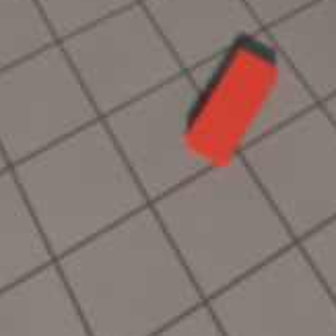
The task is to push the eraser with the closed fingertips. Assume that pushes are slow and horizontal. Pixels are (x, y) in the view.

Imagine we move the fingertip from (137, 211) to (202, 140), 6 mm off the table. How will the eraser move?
It slides along with almost no turn.
